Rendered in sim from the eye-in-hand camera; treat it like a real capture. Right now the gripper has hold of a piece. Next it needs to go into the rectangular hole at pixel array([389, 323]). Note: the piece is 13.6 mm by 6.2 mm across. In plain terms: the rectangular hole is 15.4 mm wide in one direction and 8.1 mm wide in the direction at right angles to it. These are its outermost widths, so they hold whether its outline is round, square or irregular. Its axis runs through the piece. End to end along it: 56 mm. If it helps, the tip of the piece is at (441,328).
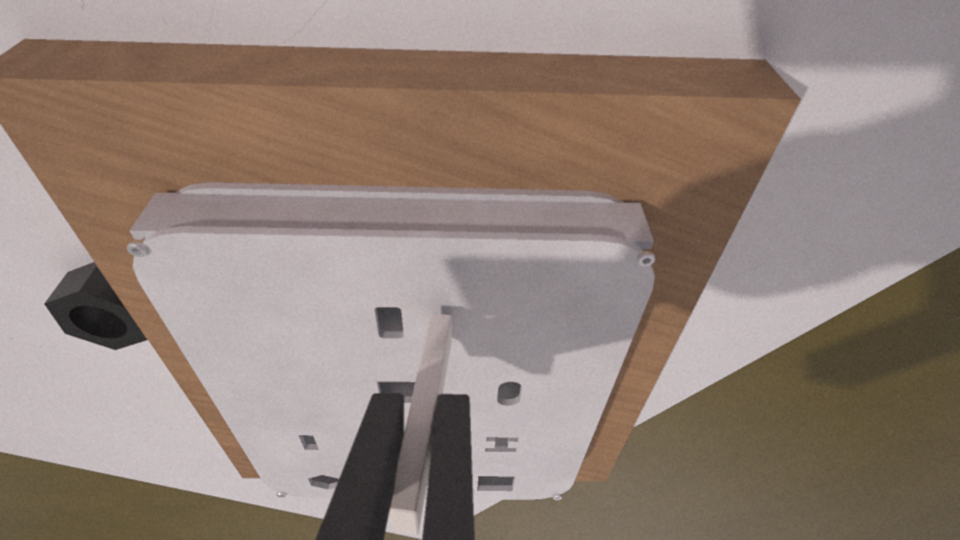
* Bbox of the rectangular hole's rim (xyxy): [373, 306, 404, 338]
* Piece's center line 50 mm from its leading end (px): (408,497)
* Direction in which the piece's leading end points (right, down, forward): [0.11, -0.70, 0.71]
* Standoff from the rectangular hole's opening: 5 mm
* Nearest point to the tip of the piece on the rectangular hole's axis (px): (388,335)
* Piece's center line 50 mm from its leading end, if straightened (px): (433,500)
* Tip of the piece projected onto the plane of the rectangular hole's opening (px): (441,316)

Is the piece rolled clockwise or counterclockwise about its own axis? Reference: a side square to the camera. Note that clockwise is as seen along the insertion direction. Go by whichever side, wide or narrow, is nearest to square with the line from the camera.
Counterclockwise

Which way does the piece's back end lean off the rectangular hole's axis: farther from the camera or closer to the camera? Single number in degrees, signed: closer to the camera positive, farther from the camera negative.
+0.3

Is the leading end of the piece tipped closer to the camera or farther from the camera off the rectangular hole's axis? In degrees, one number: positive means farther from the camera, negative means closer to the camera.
+0.3

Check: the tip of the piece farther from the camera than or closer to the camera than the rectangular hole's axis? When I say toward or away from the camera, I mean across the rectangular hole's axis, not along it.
Closer

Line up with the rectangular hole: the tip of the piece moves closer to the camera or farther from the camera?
Farther

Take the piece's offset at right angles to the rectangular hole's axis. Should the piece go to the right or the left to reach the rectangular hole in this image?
The left

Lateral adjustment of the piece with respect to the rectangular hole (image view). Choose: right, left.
Left
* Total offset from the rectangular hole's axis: 16 mm
